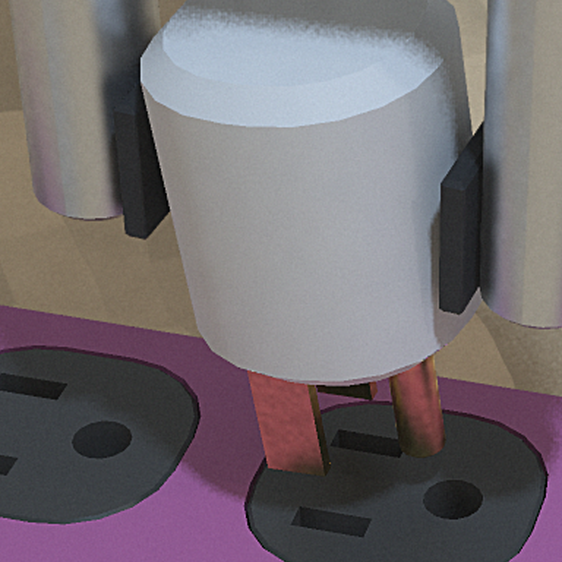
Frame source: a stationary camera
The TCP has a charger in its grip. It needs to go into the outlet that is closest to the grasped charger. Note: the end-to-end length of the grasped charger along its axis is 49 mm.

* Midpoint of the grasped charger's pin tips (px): (370, 438)
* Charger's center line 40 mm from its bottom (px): (310, 103)
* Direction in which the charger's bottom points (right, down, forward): [0.05, 0.78, 0.63]
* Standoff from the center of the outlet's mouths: 4 mm
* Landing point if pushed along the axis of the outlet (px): (371, 468)
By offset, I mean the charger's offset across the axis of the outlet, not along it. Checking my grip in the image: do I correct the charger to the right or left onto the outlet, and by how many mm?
Right, 3 mm
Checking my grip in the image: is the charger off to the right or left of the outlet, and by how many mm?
Left, 3 mm
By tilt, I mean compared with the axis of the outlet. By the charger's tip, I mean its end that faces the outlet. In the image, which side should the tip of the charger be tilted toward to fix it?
Left
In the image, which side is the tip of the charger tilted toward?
Right
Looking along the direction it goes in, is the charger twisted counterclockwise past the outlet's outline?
No.
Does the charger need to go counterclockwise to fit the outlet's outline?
Yes
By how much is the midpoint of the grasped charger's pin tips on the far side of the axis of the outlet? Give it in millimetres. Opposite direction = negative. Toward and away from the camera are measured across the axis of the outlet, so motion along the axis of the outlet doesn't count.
4
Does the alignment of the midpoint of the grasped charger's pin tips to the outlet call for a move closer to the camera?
Yes
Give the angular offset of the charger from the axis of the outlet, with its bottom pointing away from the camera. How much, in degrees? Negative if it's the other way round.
-1
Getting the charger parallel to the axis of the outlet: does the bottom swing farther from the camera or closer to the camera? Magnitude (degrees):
Farther, 1°
